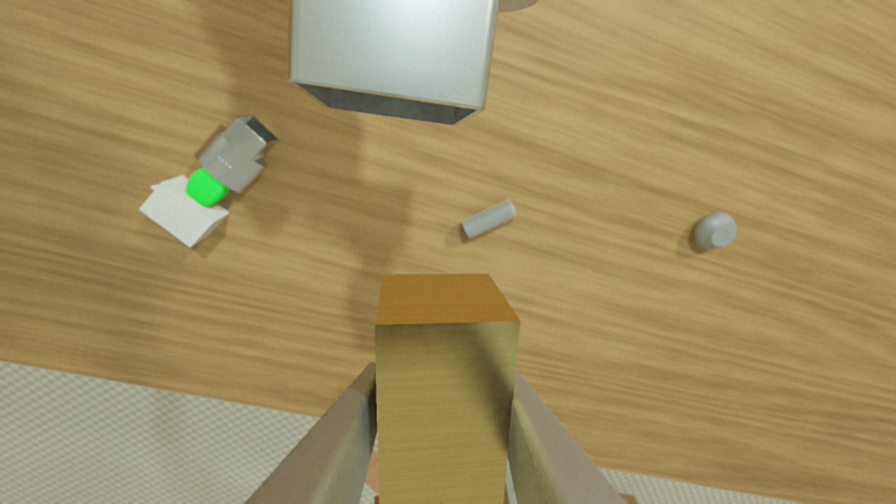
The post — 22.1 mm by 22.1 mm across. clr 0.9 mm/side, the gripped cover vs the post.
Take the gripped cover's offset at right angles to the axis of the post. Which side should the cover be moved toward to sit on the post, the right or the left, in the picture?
right

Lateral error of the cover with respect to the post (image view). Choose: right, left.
Left

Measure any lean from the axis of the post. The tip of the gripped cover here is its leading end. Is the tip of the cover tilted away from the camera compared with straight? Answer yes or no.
no

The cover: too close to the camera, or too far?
Too far

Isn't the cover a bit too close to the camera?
No

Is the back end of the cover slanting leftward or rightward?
It slants rightward.

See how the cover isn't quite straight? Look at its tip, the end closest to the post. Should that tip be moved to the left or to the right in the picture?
Right

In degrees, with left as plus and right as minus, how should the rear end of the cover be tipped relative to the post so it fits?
+5°
